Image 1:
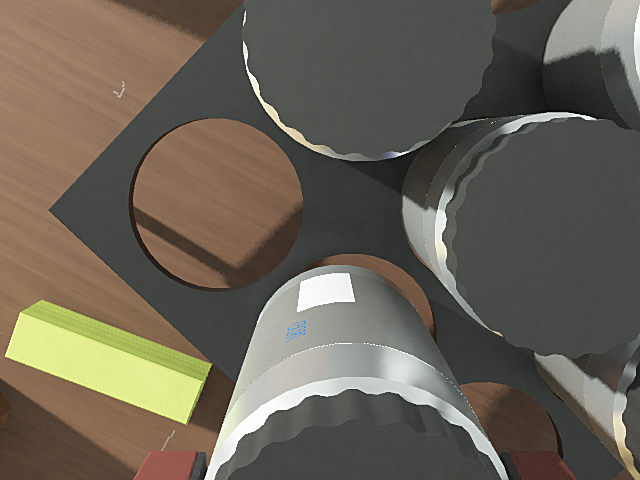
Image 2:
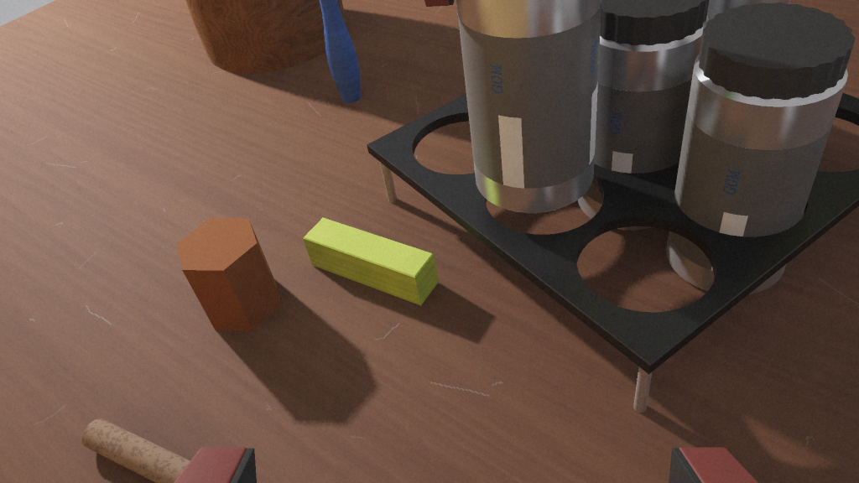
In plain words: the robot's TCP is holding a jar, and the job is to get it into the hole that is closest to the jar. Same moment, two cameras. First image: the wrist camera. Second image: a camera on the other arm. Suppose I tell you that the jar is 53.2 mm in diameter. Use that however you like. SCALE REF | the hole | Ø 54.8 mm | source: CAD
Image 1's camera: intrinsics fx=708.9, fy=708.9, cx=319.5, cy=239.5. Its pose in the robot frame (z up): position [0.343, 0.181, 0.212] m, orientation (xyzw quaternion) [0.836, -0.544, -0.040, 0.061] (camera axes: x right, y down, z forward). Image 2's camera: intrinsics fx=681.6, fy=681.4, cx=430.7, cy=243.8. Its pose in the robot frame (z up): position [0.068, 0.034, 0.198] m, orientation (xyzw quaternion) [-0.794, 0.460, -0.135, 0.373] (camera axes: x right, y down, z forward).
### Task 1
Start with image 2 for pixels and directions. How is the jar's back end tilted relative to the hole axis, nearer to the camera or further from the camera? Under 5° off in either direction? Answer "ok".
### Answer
ok
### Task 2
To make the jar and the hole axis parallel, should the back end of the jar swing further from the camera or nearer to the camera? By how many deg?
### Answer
0°
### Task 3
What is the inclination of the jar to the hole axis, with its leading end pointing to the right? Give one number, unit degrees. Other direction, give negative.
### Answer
0
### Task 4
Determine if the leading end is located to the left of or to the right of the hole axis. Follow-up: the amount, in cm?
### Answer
0.42 cm left
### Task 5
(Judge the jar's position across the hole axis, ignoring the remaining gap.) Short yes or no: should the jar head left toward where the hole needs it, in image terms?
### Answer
No
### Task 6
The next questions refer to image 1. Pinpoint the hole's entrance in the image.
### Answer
(351, 337)
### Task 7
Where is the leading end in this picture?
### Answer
(339, 348)
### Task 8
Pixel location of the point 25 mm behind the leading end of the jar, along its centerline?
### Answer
(341, 375)
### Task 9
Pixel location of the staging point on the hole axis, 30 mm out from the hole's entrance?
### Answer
(356, 367)
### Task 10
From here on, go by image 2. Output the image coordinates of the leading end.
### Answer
(533, 177)
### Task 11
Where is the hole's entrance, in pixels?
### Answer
(543, 194)
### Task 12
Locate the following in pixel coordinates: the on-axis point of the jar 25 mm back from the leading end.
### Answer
(532, 132)
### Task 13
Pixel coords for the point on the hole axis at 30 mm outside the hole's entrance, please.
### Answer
(542, 141)
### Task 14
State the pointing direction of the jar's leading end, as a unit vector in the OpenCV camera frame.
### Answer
[0.13, 0.72, 0.69]
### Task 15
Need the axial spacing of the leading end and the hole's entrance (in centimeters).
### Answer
1.03
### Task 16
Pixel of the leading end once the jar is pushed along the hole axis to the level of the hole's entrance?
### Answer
(534, 194)
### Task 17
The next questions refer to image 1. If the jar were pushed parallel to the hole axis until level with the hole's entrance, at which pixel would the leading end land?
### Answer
(338, 339)
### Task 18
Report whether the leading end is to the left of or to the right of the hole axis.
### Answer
left
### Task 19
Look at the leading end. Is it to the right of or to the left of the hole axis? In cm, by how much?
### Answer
0.42 cm left
